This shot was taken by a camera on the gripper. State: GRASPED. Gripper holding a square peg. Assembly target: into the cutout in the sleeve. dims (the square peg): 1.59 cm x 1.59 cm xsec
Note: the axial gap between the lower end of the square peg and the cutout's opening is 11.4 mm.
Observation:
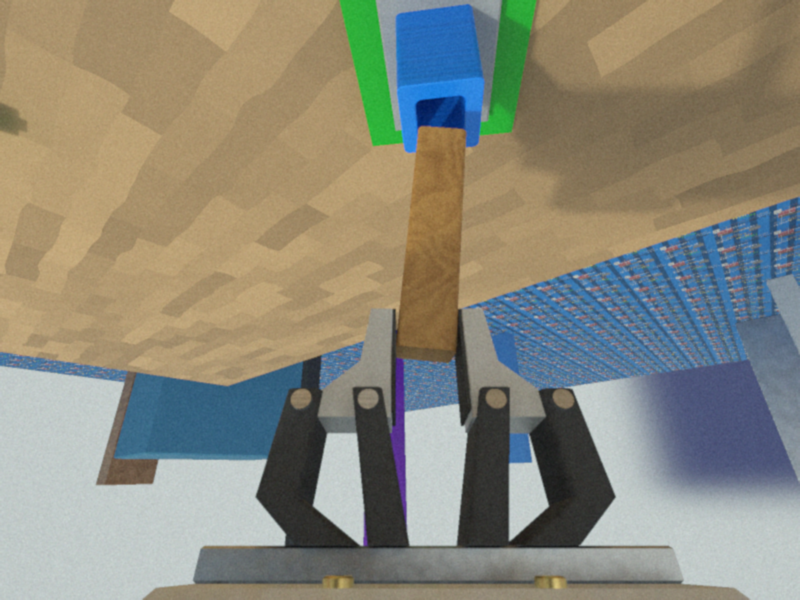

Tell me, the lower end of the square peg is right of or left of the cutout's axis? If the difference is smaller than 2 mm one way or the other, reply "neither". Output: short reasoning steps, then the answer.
Tip at x=440, y=145, cutout at x=440, y=119
Gap along the axis ≈ 11.4 mm
Pushed straight in, it lands at x=438, y=121
Its miss has a component of 2.5 px left
Scale that way ≈ 2.84 px/mm
Offset = 2.5 / 2.84 = 0.9 mm
Answer: neither
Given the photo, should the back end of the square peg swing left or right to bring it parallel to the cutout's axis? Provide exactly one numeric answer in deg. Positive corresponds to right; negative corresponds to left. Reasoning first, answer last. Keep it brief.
Tip at x=440, y=145
50 mm back along its center line: x=430, y=277
If it were straight, that would be at x=451, y=273
The difference has a component of 21.3 px left
At about 3.42 px/mm, that's 21.3 / 3.42 = 6.2 mm
Its back end leans asin(6.2 / 50) = 7° that way, so its tip points right
Answer: 7
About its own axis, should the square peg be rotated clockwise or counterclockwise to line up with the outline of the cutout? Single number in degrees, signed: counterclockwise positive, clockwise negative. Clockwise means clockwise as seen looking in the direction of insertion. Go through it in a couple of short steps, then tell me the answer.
Across its tip, its midline runs from x=417, y=143 to x=463, y=147
Matched to the cutout, that would run from x=417, y=145 to x=463, y=145
So it's rolled about 6° clockwise
Answer: 6
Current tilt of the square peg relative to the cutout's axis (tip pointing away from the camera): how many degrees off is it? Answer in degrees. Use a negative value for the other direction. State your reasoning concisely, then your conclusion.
If it were straight, the square peg would be seen about 44° from end-on
It's seen about 47° from end-on
Its back end leans 47 - 44 = 3° away from the camera, so its tip points toward the camera
Answer: -3
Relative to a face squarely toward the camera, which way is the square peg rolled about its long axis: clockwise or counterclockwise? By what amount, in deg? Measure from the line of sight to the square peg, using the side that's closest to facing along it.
Clockwise, 2 degrees
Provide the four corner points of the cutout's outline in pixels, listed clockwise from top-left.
x=414, y=101, x=466, y=95, x=464, y=136, x=418, y=141
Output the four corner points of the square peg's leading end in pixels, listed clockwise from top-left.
x=418, y=125, x=467, y=129, x=460, y=163, x=416, y=159
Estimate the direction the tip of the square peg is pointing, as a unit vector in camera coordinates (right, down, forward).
[0.10, -0.93, 0.35]
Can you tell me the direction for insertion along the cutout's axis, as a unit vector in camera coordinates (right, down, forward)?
[-0.02, -0.91, 0.42]
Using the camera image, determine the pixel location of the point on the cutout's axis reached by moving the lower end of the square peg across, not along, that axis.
x=442, y=143
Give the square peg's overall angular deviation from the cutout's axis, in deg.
8 degrees
